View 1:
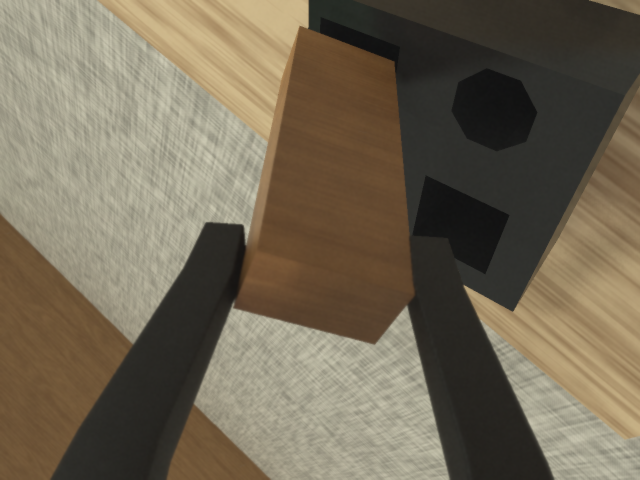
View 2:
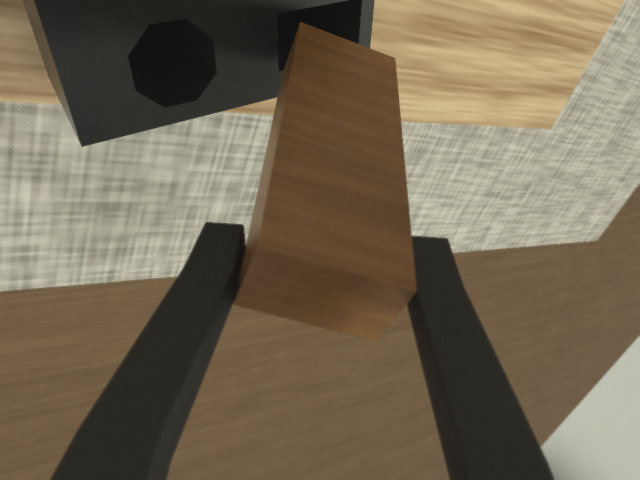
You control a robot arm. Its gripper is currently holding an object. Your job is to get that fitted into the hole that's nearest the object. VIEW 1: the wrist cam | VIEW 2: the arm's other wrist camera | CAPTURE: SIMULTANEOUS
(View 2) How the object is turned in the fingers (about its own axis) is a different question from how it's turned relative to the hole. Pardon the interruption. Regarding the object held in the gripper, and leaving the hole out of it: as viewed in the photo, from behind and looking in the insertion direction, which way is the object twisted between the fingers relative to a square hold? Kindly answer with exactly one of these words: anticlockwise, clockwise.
clockwise

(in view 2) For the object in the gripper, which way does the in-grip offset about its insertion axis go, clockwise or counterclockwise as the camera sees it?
clockwise

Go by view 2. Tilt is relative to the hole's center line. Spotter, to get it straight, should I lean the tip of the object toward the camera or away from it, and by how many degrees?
Toward the camera, 26°

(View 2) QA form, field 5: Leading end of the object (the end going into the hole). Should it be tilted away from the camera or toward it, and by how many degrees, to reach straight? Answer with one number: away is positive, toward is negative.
-26°

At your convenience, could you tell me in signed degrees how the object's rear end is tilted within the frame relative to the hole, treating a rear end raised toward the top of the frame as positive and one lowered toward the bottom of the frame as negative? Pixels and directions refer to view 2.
-23°

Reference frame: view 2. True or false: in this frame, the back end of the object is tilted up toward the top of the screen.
False

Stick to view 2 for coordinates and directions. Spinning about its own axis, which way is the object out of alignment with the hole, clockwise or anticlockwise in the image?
It's out clockwise.

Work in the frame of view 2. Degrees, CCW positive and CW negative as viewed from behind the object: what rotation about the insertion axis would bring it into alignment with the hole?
18°

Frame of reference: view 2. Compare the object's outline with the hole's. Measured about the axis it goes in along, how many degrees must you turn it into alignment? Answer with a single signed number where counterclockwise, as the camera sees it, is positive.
+18 degrees

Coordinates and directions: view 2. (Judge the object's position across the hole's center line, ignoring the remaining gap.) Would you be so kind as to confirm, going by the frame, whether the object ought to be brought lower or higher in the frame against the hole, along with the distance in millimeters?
Higher, 5.8 mm
